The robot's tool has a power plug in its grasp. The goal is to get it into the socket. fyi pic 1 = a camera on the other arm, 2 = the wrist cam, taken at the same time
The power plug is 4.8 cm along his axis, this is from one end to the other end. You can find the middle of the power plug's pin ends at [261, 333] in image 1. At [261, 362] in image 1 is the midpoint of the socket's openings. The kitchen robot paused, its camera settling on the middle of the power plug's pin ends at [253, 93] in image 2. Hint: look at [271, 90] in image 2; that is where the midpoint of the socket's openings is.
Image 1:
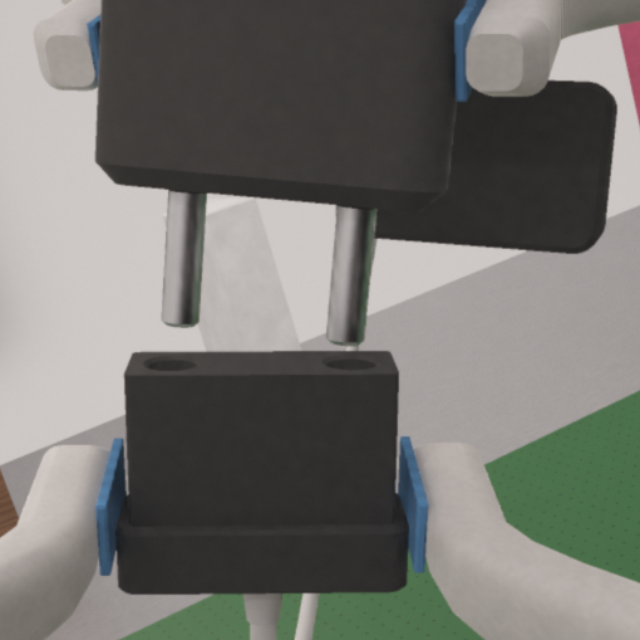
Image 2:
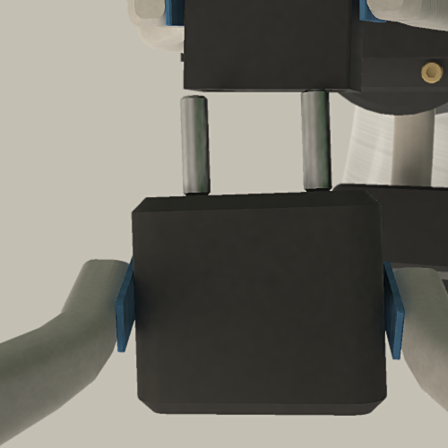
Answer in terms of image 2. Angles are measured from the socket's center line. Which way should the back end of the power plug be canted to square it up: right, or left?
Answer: It should be canted left.
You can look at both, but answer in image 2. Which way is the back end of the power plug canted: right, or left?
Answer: It's canted right.
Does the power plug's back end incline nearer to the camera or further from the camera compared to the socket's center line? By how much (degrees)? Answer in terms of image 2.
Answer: Nearer, 4°
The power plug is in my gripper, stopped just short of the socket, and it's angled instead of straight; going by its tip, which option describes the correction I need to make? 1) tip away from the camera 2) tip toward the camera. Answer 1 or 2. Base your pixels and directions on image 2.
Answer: 2
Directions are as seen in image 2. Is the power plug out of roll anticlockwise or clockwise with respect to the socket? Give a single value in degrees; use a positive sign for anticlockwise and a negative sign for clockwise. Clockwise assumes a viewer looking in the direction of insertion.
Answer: -11
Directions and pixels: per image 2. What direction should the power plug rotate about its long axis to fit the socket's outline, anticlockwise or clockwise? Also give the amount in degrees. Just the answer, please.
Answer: Anticlockwise, 11°
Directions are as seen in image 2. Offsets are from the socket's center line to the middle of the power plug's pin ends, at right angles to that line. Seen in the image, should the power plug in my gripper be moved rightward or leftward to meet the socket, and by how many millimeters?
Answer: Rightward, 2.9 mm
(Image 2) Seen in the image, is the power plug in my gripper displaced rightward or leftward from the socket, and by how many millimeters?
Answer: Leftward, 2.9 mm
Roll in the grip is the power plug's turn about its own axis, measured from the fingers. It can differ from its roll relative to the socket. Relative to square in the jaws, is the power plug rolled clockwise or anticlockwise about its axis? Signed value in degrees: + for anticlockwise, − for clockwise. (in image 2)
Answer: +8
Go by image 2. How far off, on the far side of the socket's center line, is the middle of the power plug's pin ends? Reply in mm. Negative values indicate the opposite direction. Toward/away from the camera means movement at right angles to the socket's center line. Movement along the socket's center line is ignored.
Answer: -8.1
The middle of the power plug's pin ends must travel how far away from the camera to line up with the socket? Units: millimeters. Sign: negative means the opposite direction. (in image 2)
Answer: +8.1
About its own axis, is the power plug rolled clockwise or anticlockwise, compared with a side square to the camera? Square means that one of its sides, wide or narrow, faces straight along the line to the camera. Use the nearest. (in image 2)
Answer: Anticlockwise
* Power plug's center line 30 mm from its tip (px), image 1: [281, 60]
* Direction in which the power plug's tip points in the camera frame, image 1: [-0.08, 0.97, 0.21]
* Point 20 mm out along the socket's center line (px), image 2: [268, 211]
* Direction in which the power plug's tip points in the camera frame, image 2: [-0.03, -1.00, 0.00]
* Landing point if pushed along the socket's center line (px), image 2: [253, 87]
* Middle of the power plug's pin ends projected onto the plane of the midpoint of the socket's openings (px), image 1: [261, 341]
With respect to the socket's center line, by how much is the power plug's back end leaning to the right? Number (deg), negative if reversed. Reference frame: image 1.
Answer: +4
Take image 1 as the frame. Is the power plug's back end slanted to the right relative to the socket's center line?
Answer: Yes
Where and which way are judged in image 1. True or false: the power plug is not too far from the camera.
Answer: False
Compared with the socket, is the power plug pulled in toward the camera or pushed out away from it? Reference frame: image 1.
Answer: Pushed out
